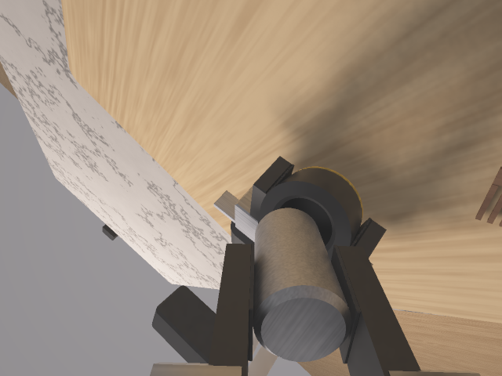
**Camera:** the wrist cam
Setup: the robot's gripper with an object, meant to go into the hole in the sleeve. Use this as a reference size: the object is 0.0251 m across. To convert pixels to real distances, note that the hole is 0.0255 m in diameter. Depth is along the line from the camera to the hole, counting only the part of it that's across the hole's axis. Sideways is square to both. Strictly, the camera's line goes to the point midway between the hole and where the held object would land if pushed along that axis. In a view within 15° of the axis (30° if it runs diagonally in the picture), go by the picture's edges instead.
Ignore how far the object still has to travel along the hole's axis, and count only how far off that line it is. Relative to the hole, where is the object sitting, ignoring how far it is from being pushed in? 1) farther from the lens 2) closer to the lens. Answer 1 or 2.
2
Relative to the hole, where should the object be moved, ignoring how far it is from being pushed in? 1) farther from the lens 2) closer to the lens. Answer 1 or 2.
1
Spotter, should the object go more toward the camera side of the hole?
No
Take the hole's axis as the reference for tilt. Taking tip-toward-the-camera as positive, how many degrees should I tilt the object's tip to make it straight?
17 degrees
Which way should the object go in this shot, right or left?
It should go right.
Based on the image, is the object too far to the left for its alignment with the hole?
Yes
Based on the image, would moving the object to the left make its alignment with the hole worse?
Yes
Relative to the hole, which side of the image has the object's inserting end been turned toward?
Left
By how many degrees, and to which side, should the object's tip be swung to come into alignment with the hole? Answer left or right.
24 degrees, right
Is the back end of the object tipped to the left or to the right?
right
